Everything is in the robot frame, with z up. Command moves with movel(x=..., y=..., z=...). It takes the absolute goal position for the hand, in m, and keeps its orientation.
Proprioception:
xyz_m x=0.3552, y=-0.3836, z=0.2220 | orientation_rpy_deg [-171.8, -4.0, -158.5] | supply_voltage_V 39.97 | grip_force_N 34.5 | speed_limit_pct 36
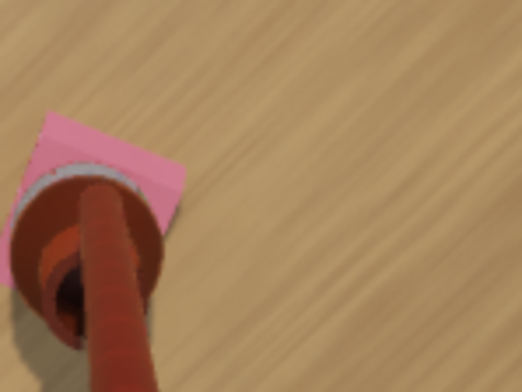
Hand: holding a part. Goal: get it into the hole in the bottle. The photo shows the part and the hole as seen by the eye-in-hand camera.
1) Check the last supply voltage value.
39.97 V
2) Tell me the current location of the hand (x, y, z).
x=0.3552, y=-0.3836, z=0.2220
